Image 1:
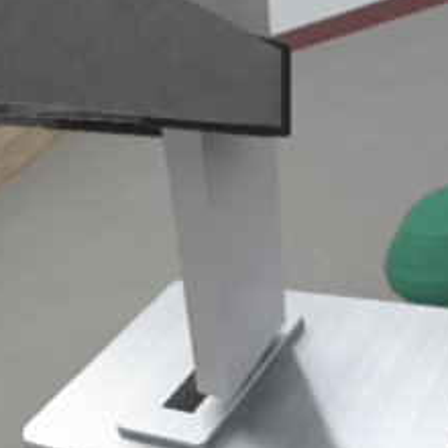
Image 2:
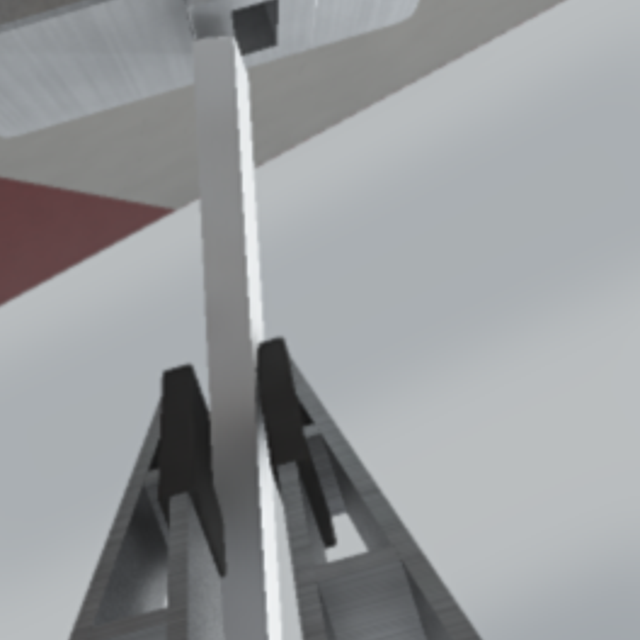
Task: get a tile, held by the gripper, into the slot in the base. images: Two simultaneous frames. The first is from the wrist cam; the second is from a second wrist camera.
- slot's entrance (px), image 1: (213, 366)
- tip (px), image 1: (244, 355)
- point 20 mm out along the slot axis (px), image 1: (181, 280)
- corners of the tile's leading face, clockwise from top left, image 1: (256, 313), (286, 321), (229, 402), (197, 392)
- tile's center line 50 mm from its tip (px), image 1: (222, 118)
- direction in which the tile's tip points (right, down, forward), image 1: [0.00, 0.84, 0.54]
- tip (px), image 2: (221, 58)
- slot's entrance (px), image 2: (256, 29)
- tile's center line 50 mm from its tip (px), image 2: (238, 372)
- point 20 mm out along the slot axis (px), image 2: (292, 144)
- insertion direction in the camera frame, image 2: [-0.27, -0.92, 0.27]
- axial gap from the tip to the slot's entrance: 2.4 mm
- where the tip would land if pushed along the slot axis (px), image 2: (217, 44)
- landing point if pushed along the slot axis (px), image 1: (247, 365)
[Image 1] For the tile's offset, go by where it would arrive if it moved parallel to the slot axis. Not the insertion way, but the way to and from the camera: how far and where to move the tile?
3.4 mm farther from the camera
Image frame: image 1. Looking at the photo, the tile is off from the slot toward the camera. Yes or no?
Yes
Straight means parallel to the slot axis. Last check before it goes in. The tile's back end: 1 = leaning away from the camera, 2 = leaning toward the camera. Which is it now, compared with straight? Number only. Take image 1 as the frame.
2
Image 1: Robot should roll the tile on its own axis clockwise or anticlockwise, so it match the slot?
clockwise
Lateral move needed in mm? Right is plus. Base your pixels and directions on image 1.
-6.1 mm
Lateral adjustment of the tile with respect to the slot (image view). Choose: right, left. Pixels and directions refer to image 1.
Left
